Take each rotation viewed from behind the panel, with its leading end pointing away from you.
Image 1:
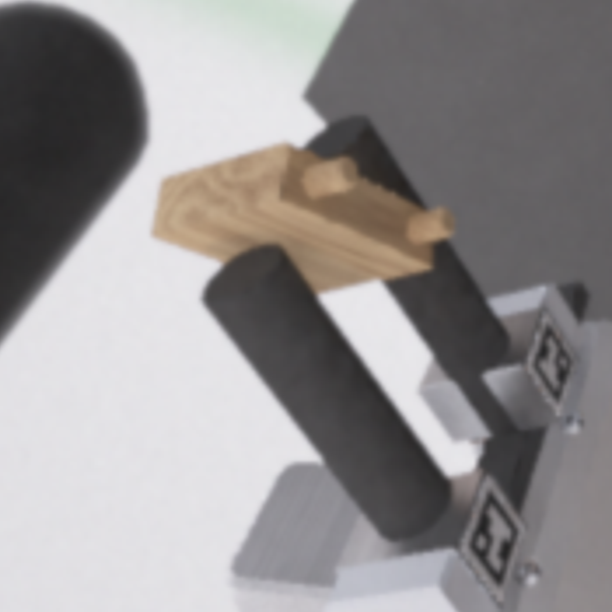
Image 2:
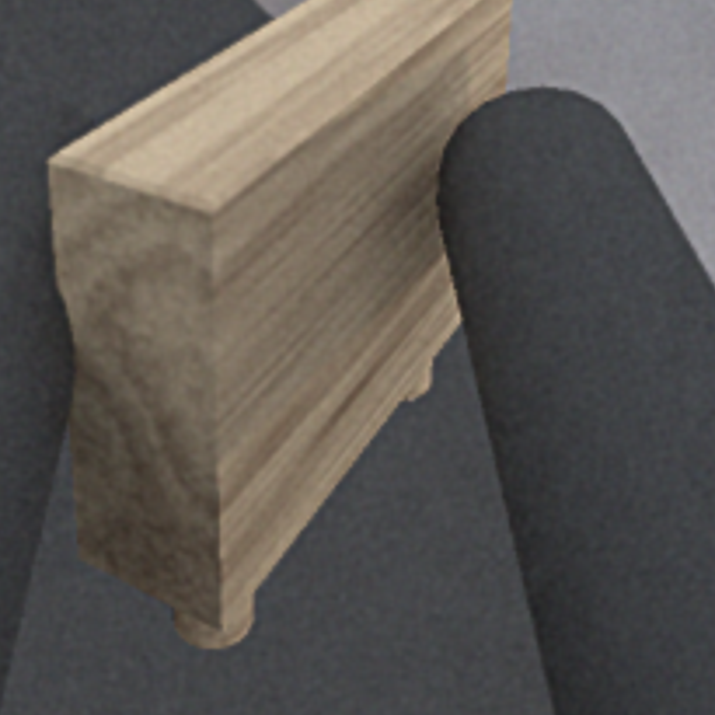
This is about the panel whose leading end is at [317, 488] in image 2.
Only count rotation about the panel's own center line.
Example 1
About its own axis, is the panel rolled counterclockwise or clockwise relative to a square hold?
clockwise

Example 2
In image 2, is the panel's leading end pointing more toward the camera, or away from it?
away
